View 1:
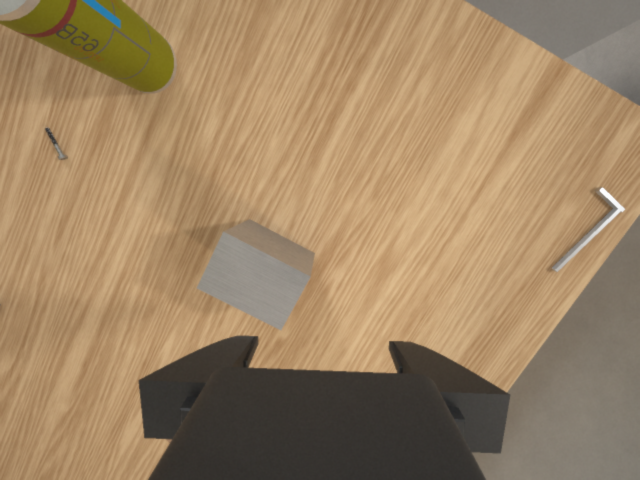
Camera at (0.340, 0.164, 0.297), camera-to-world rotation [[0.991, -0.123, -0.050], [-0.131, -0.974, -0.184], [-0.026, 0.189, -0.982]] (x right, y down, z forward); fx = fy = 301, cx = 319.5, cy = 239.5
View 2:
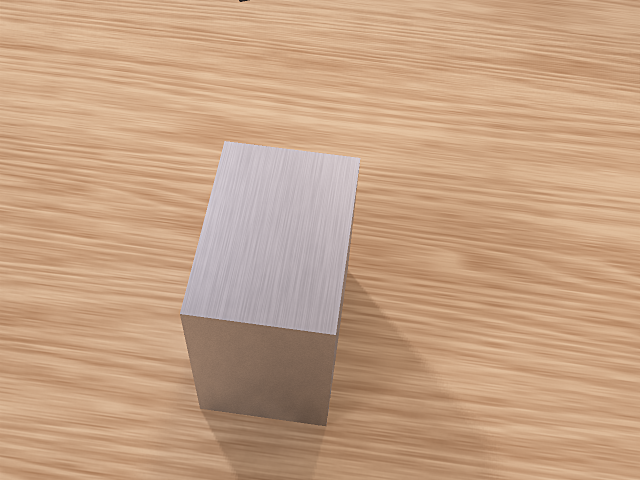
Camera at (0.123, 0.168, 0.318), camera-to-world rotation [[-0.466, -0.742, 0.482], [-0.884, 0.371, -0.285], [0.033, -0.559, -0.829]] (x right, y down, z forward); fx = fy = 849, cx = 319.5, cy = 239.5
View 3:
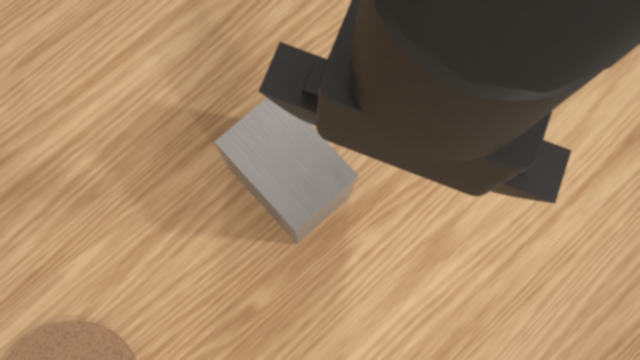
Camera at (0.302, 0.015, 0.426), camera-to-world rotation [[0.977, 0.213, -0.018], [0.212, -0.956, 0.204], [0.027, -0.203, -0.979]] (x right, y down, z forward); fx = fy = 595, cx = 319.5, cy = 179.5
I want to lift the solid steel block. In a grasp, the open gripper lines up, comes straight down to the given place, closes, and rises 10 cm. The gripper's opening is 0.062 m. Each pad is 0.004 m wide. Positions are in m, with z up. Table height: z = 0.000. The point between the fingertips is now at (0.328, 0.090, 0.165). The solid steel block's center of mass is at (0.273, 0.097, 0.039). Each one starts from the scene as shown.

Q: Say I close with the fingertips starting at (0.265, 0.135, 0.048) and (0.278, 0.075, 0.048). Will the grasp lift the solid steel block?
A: No

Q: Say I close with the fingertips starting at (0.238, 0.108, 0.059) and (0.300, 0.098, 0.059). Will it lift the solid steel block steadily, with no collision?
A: No.
